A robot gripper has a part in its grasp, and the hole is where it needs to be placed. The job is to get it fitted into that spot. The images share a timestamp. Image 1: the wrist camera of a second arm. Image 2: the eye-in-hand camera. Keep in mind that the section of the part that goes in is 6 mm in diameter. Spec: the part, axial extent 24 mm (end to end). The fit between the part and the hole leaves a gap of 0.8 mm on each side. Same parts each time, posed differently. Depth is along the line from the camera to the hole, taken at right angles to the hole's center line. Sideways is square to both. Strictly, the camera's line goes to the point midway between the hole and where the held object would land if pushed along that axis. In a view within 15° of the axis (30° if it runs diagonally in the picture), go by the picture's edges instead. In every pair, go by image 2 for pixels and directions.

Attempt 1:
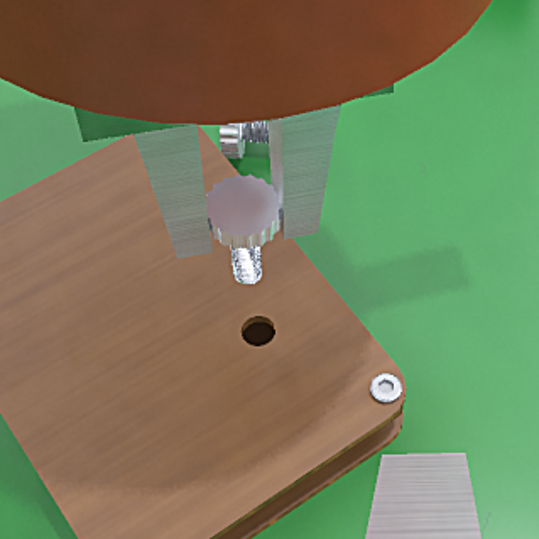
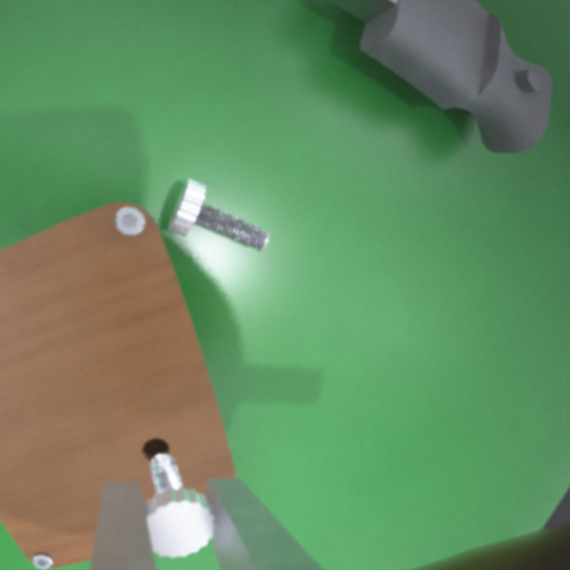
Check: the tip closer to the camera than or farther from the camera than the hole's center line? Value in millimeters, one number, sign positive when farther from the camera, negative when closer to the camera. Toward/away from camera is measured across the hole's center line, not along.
-5.3
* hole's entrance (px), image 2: (155, 450)

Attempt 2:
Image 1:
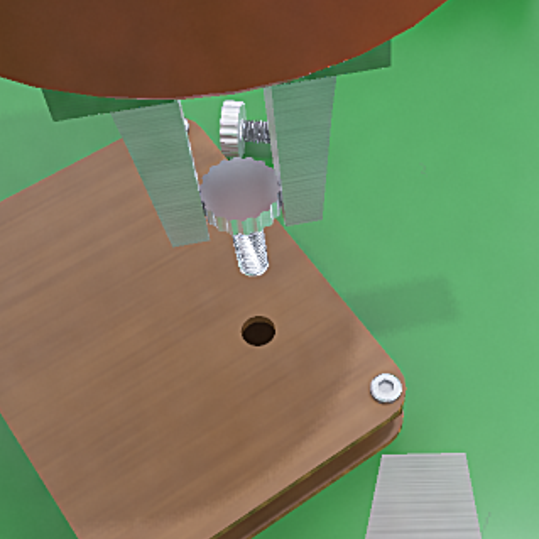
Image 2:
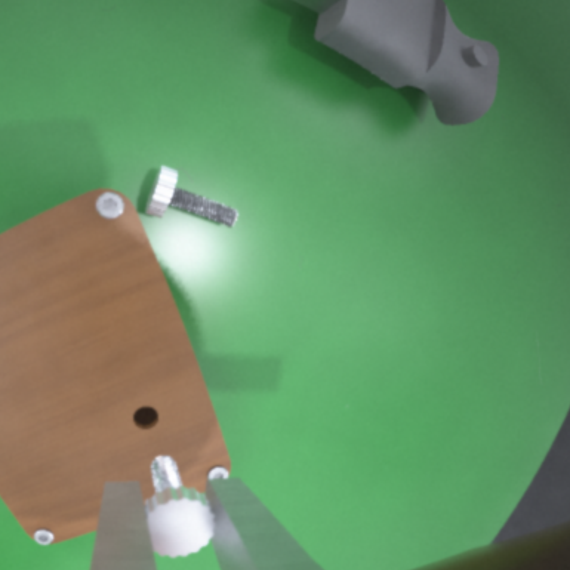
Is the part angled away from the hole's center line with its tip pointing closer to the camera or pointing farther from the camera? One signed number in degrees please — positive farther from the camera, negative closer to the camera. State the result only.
+2
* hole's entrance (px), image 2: (145, 417)

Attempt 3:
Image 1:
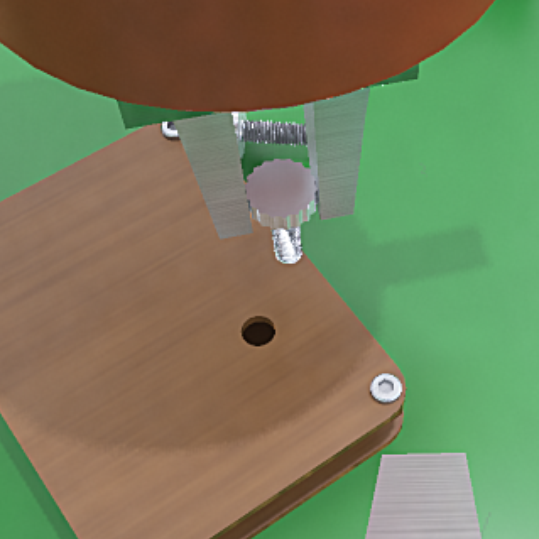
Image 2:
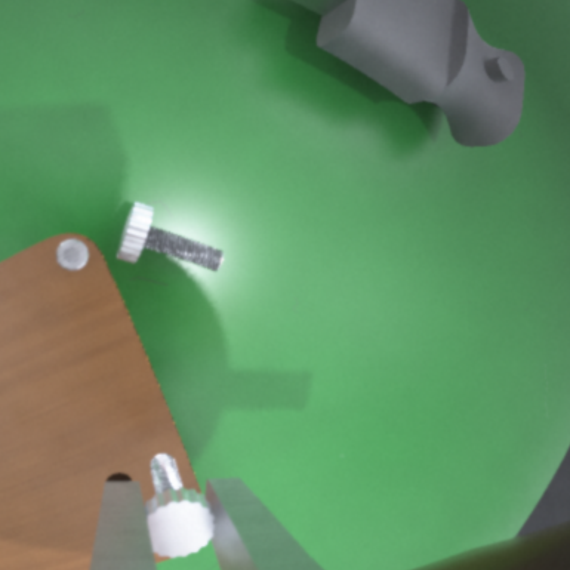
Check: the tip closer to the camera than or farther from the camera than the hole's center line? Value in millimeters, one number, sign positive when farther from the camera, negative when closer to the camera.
-10.6
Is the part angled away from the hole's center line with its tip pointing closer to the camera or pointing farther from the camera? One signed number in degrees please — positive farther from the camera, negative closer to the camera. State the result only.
0
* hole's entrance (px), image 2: (119, 484)

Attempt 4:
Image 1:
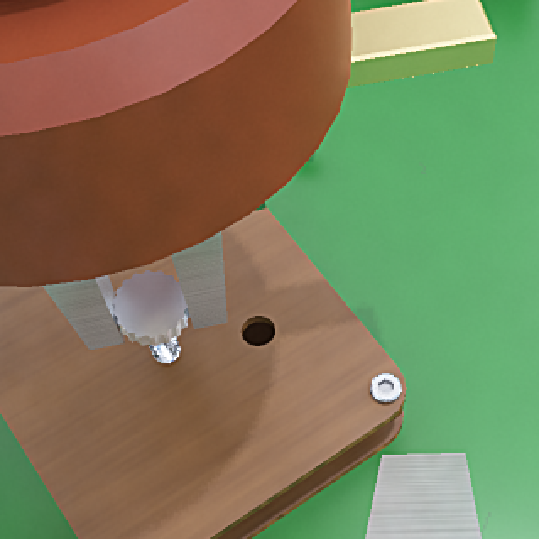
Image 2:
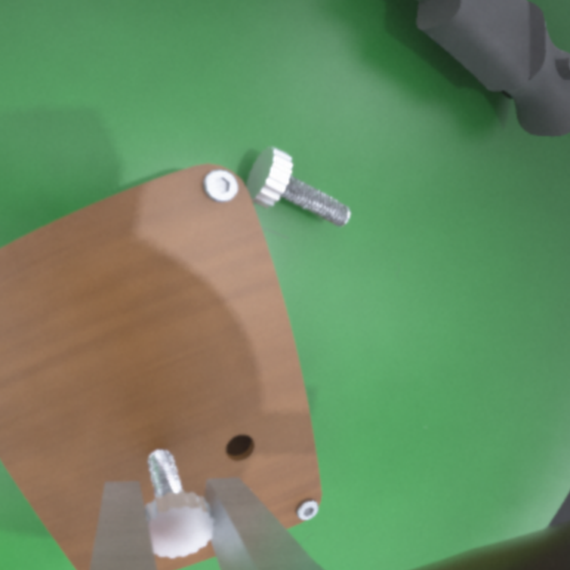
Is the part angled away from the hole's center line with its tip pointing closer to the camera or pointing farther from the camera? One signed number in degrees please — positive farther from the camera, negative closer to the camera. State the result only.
-5
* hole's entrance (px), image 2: (240, 447)

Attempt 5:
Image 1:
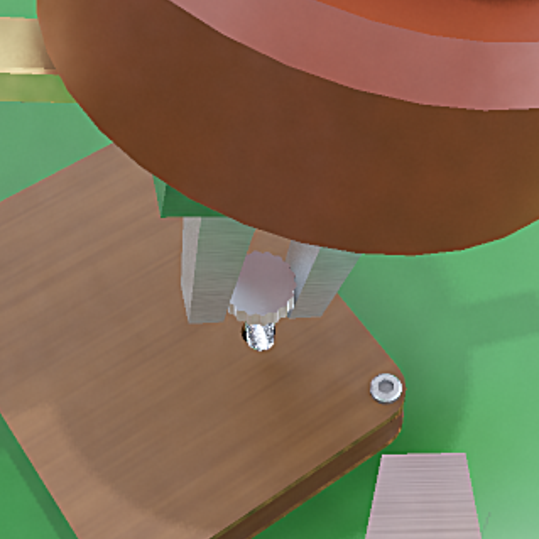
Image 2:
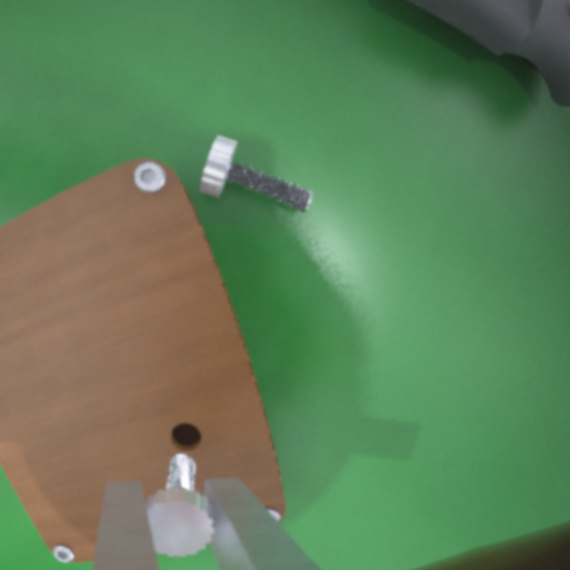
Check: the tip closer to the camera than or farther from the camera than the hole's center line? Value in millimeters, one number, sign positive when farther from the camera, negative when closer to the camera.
+4.7
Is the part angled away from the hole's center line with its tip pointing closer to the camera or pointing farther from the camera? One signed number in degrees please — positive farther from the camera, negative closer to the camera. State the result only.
-1
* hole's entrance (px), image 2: (185, 437)
